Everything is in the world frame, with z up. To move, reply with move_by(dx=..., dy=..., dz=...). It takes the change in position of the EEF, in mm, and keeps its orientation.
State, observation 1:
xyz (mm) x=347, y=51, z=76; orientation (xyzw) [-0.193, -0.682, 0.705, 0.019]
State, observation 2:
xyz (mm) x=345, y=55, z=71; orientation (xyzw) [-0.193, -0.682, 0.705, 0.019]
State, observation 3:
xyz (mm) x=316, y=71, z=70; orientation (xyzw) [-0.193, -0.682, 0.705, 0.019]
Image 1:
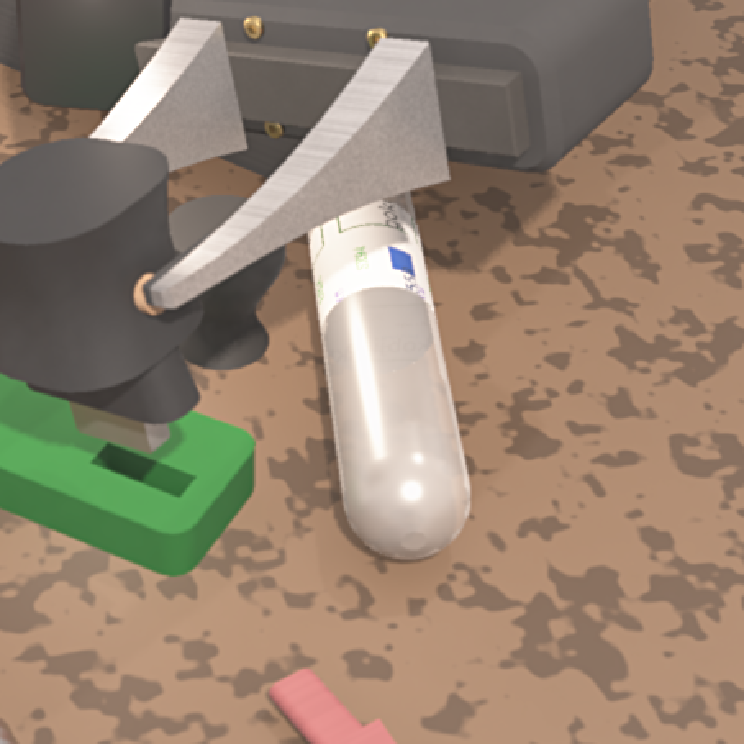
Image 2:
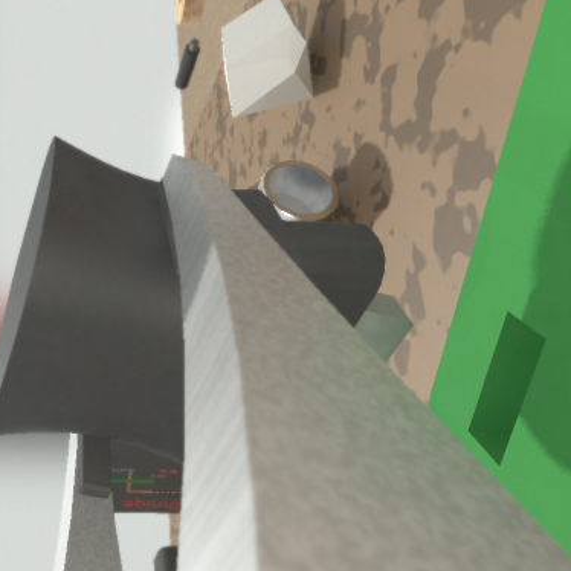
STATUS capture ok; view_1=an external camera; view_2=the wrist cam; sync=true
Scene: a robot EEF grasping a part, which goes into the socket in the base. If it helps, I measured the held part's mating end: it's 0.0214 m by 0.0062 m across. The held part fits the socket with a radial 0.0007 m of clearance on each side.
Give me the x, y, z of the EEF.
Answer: x=316, y=71, z=70
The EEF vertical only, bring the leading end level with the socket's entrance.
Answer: move_by(dx=0, dy=0, dz=-17)
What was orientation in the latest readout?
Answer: [-0.193, -0.682, 0.705, 0.019]
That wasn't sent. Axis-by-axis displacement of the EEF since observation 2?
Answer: x=-29, y=16, z=-1
